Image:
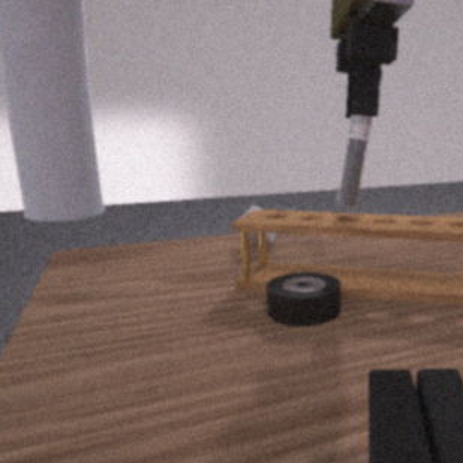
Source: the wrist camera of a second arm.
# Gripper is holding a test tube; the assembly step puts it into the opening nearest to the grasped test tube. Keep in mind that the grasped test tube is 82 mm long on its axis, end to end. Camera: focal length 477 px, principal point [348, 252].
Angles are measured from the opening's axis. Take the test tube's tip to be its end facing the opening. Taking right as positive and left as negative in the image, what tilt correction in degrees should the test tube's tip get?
10°

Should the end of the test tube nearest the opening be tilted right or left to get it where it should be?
right

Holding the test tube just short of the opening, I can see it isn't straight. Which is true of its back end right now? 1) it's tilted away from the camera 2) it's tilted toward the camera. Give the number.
1

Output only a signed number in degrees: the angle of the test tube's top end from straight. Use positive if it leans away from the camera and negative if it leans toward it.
10

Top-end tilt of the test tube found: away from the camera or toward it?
The top end is tilted 10° away from the camera.
